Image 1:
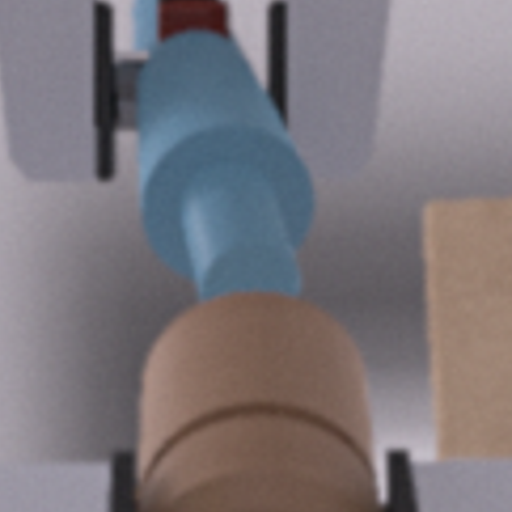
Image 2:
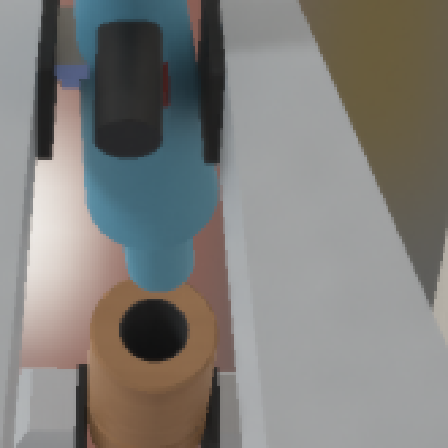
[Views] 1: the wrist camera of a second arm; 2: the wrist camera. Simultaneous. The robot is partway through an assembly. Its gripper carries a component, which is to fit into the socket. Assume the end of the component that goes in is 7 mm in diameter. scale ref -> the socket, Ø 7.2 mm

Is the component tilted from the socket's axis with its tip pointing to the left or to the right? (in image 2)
Right
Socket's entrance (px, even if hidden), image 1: [254, 388]
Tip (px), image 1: [250, 288]
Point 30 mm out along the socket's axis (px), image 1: [247, 197]
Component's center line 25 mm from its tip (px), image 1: [212, 148]
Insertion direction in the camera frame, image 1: [0.01, 0.44, -0.90]
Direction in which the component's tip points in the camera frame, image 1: [0.11, 0.43, -0.89]
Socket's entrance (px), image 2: [154, 329]
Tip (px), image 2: [160, 263]
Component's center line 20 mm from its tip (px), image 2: [148, 155]
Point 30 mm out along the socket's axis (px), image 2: [167, 182]
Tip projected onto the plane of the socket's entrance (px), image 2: [154, 329]
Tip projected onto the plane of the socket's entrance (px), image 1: [254, 388]
